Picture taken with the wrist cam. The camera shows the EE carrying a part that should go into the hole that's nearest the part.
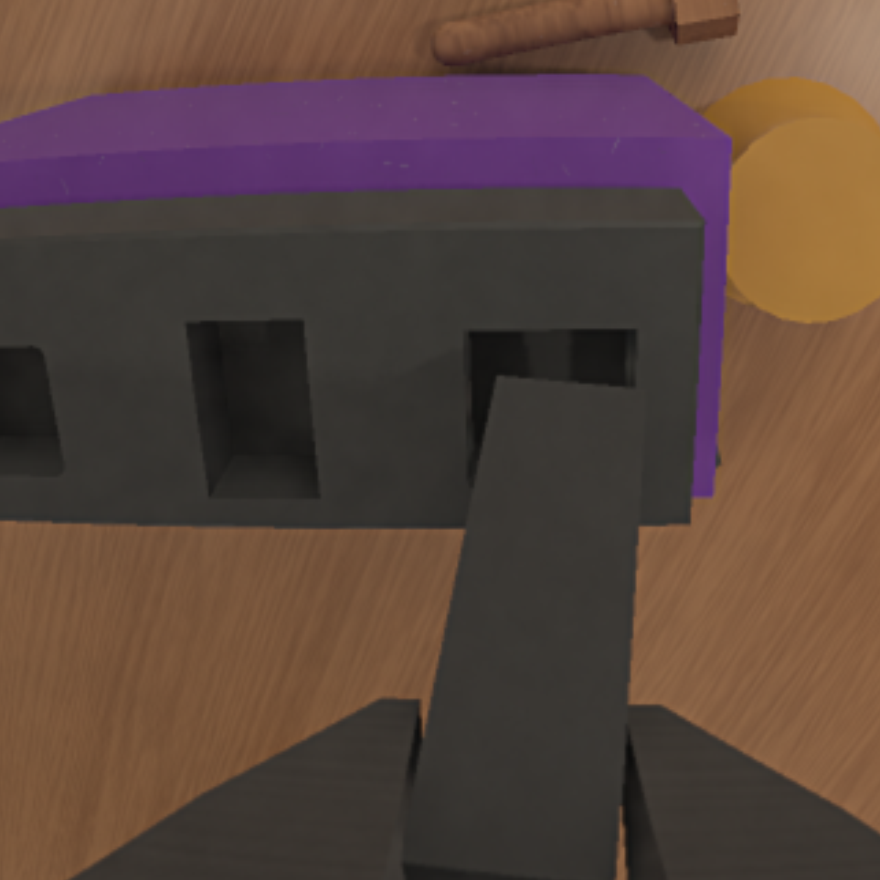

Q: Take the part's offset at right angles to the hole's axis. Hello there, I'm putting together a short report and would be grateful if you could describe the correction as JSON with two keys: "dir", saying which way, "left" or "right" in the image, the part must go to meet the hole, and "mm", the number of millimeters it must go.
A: {"dir": "left", "mm": 2.2}
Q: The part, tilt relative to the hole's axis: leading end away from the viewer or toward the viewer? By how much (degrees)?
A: toward, 20 deg
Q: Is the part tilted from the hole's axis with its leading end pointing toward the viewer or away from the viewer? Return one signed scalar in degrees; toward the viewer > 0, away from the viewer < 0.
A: 20
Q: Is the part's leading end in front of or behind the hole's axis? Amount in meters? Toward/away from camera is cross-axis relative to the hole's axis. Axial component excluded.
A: behind, 0.0003 m
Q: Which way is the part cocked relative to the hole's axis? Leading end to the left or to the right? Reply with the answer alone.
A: right
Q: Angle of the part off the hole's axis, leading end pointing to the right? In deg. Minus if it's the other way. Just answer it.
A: 9
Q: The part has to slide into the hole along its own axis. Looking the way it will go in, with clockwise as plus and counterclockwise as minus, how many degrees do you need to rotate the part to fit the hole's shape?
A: -3°
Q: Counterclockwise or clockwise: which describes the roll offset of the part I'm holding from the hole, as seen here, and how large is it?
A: Clockwise, 3°.
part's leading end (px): (568, 434)
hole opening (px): (550, 410)
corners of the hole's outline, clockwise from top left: (462, 330), (637, 328), (633, 485), (468, 487)
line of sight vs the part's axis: 45 deg
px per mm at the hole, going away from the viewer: 6.3
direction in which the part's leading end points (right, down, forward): [0.09, -0.65, 0.76]
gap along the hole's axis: 0.0084 m
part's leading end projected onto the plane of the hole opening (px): (566, 411)
